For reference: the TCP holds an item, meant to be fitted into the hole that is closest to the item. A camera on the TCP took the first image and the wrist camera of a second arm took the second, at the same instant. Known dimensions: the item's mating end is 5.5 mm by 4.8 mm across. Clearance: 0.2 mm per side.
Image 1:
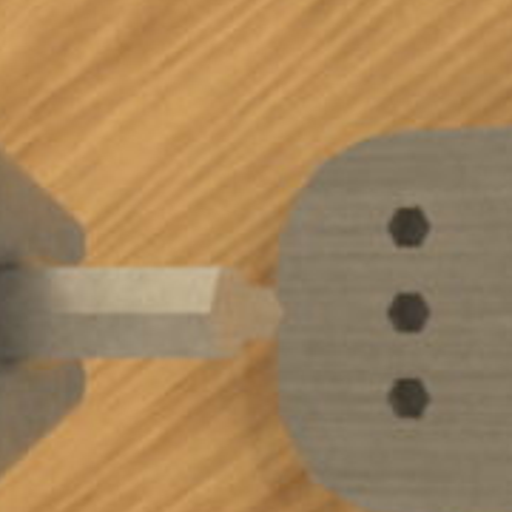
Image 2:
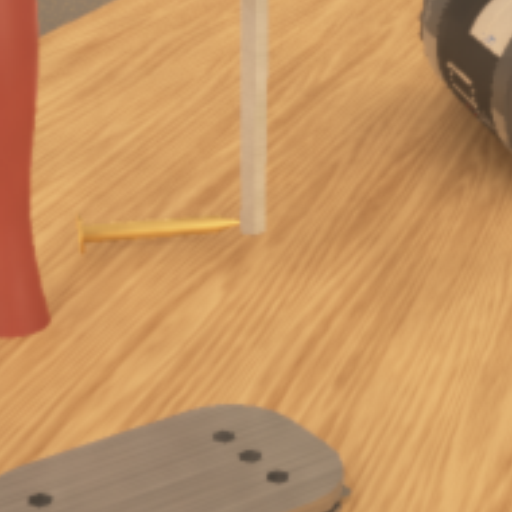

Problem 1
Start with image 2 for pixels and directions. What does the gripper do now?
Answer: It's lined up and straight, so guide it straight in.
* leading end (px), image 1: (257, 312)
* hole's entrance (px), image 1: (408, 312)
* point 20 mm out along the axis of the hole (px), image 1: (362, 312)
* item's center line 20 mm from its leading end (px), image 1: (169, 312)
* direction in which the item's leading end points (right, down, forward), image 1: [0.29, 0.00, 0.96]
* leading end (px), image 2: (252, 231)
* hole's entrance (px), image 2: (250, 456)
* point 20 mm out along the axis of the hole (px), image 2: (251, 377)
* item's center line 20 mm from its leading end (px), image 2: (253, 133)
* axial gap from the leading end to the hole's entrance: 53.3 mm
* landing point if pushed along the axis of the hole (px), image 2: (250, 456)
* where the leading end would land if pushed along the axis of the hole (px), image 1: (408, 312)
